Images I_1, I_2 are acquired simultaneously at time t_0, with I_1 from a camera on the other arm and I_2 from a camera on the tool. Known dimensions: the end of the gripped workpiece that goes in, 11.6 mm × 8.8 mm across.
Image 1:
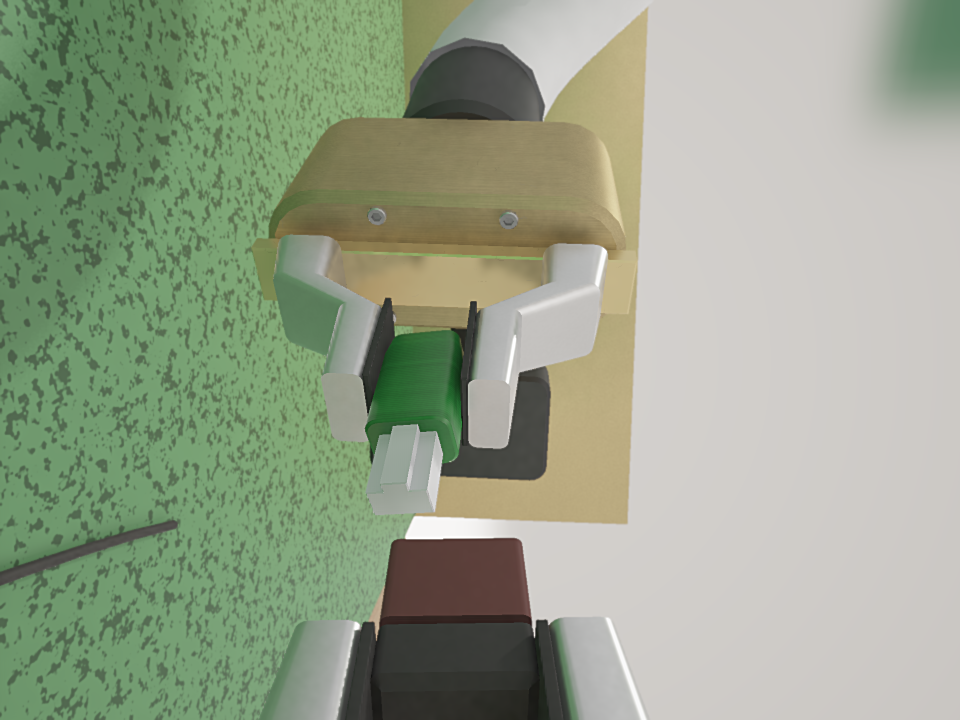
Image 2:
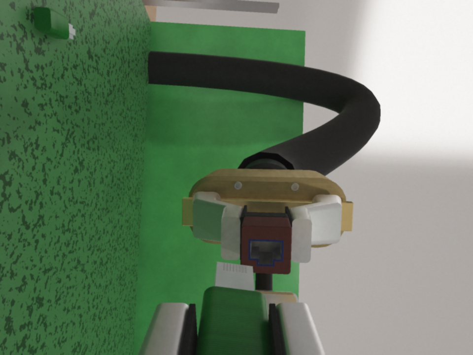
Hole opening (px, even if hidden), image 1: (457, 587)
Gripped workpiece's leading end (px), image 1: (400, 503)
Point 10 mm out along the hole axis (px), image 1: (457, 545)
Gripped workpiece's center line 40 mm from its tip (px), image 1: (427, 363)
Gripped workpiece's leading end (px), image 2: (233, 271)
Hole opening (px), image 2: (265, 250)
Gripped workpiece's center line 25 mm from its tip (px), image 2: (232, 334)
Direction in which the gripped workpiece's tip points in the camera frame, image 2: [0.00, -0.39, 0.92]
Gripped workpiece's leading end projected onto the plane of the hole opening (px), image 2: (238, 249)
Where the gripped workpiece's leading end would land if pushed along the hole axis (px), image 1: (388, 587)
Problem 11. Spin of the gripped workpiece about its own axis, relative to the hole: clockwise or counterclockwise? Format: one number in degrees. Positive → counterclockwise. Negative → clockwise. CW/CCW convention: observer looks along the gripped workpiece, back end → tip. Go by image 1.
-9
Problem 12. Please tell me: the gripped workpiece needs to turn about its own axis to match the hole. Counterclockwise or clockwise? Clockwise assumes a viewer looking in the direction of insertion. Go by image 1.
Counterclockwise
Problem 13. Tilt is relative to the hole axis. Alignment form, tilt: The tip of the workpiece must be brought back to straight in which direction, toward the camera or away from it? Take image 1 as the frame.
The tip must be brought back 17° toward the camera.
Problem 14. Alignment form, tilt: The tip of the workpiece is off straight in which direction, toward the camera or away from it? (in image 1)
The tip is off straight by 17° away from the camera.
